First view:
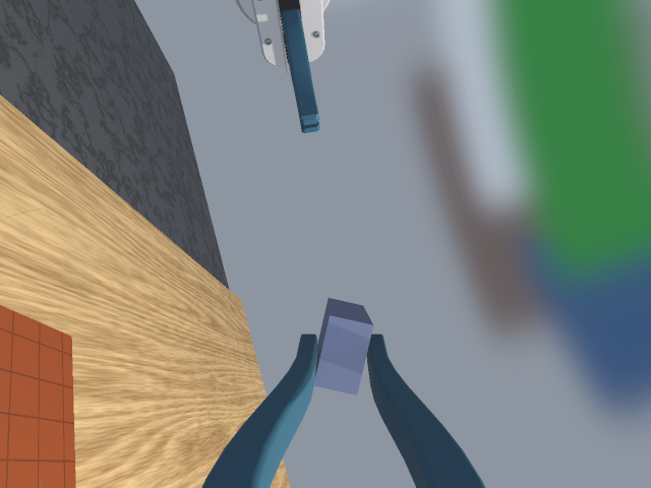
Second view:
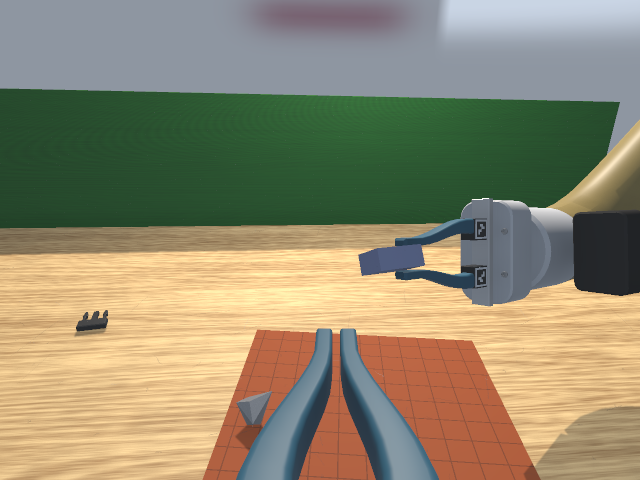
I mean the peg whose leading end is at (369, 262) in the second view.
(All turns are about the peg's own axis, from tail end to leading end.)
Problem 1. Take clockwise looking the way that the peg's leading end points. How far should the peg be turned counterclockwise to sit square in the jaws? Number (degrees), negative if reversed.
13

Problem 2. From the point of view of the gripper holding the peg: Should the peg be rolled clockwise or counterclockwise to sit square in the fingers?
counterclockwise

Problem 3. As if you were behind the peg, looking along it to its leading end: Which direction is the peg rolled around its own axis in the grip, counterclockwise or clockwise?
clockwise

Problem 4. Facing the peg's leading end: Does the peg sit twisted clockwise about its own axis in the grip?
no
